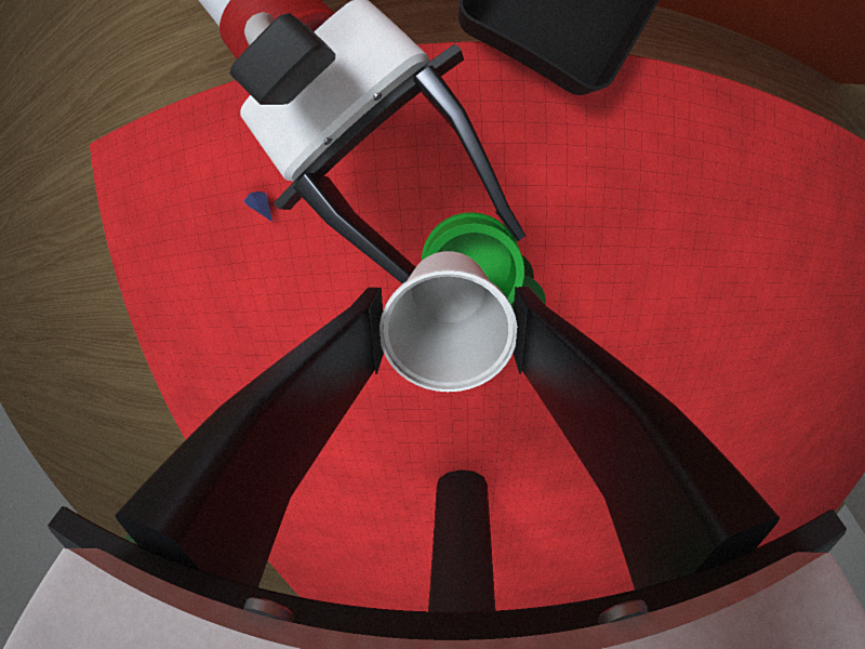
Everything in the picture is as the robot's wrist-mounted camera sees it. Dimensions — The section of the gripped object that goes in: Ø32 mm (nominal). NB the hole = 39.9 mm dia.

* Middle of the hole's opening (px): (473, 274)
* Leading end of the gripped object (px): (448, 288)
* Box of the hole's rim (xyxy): [430, 232, 516, 313]
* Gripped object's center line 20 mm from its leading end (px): (448, 309)
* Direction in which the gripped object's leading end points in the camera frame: [0.03, -0.44, 0.90]
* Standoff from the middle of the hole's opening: 20.6 mm
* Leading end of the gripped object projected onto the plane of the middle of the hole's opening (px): (448, 272)

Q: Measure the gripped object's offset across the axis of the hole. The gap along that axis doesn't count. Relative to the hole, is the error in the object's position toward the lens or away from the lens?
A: Toward the lens
